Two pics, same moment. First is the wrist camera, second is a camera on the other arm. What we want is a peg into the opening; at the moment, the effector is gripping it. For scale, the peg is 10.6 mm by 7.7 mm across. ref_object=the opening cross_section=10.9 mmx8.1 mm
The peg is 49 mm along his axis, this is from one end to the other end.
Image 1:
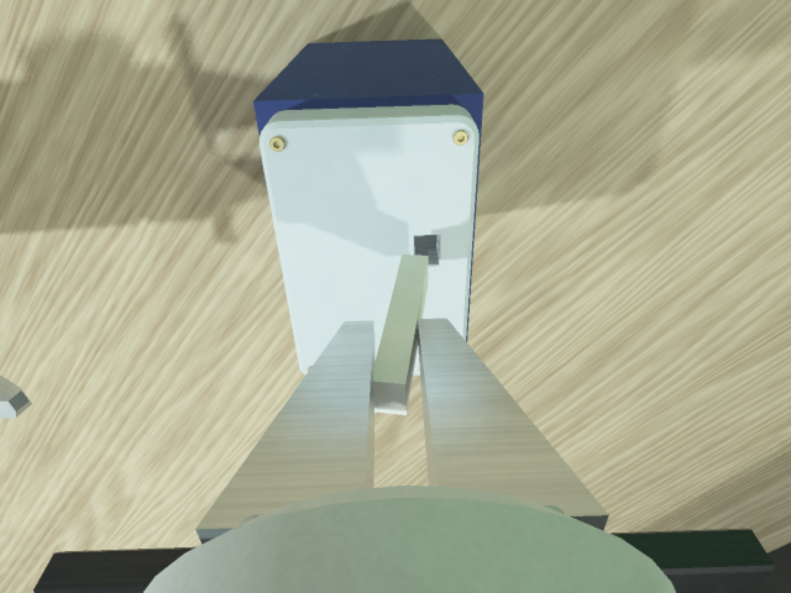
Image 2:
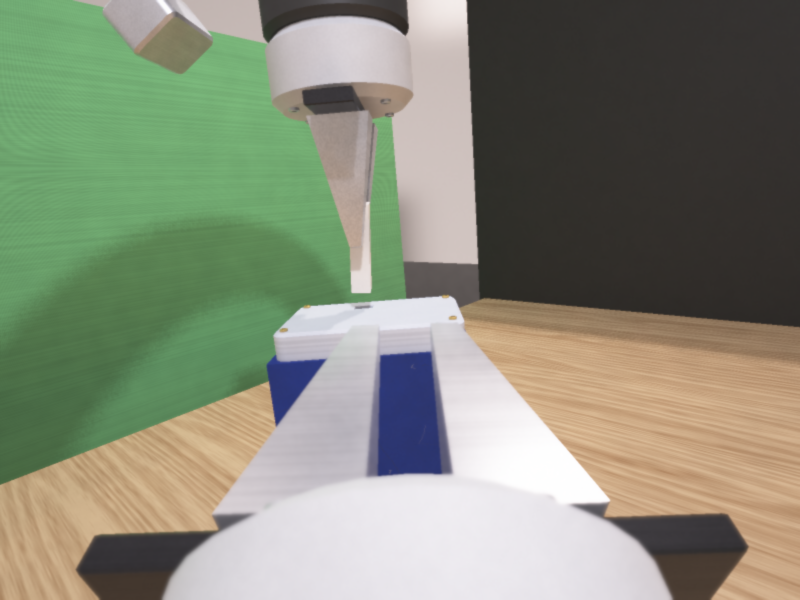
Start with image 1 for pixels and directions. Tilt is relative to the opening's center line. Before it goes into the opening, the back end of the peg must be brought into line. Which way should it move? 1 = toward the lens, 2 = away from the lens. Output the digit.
1

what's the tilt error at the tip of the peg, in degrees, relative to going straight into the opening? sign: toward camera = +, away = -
+4°

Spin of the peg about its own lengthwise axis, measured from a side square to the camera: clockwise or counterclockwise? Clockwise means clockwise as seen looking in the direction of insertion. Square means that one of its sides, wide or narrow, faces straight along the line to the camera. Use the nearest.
counterclockwise

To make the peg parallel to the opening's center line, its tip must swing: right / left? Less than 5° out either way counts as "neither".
left

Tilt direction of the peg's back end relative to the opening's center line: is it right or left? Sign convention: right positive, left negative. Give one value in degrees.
-10

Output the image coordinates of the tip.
[415, 269]

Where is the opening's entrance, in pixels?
[427, 250]

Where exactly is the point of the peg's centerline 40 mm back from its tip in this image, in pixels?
[394, 368]

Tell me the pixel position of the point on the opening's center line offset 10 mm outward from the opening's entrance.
[429, 267]

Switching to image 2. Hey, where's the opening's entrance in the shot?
[363, 306]

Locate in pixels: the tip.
[361, 290]

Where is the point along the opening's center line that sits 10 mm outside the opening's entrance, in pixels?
[361, 290]

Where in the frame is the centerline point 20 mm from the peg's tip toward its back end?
[360, 256]

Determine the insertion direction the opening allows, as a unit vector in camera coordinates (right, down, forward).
[0.08, 0.97, 0.22]

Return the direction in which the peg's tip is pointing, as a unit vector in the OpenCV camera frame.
[-0.01, 0.92, 0.38]

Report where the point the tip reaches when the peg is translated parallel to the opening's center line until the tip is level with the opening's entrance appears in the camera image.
[363, 308]

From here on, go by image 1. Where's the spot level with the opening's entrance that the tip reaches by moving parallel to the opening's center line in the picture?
[413, 252]

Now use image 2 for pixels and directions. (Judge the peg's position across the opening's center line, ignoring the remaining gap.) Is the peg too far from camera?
No

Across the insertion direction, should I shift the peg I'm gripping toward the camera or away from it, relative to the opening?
I should shift it away from the camera.

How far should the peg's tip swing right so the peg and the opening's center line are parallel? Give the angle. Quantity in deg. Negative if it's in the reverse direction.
4

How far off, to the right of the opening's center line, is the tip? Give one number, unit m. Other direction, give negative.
-0.0002
